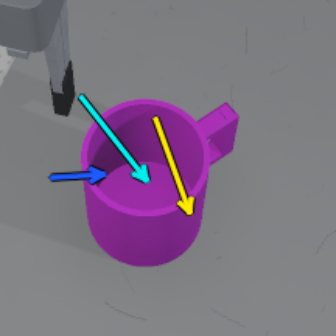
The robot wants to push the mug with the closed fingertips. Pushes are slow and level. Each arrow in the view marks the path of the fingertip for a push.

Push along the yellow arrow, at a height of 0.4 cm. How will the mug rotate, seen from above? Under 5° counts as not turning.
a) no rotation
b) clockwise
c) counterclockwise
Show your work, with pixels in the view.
The push goes from (155, 118) to (189, 212).
In the view, it goes mostly down.
The center of mass is at (153, 183). Projected to the push's height, it's at (152, 203).
The push's line passes right of the center of mass.
Pushing down, right of the center of mass, turns it clockwise.
Answer: b
